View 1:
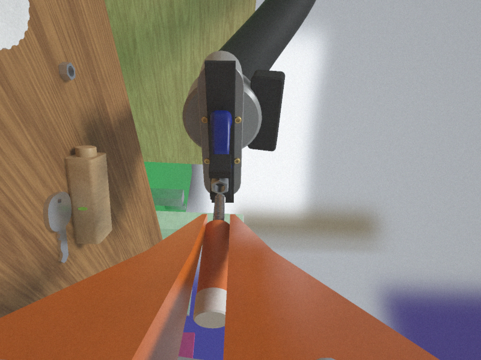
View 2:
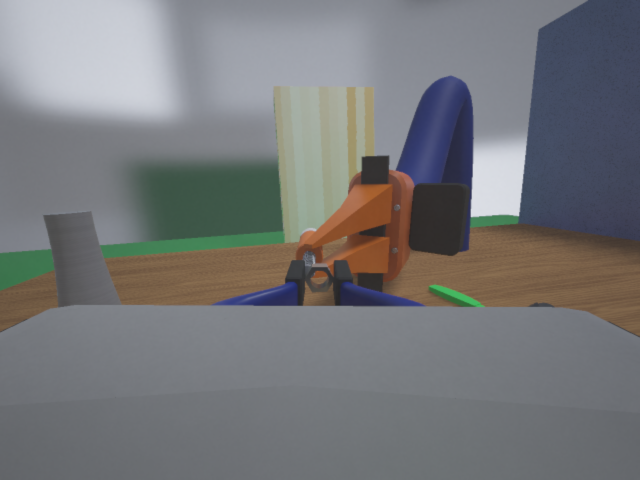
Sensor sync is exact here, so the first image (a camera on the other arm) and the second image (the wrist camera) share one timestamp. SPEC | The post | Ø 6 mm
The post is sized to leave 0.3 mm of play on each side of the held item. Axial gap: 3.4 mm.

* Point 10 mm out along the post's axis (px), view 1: [220, 186]
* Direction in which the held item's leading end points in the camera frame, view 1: [-0.03, 0.63, -0.77]
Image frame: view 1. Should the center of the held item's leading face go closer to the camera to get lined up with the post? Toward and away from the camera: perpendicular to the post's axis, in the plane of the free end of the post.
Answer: No
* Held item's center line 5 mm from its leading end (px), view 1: [220, 182]
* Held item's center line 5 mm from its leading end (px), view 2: [319, 279]
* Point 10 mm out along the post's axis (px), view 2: [307, 280]
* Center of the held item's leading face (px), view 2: [318, 275]
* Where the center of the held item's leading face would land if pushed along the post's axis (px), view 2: [318, 272]
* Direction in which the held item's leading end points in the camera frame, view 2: [-0.05, -0.15, 0.99]
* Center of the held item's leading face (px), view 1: [219, 187]
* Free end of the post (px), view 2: [308, 271]
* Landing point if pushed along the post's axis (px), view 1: [219, 191]
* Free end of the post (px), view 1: [220, 197]
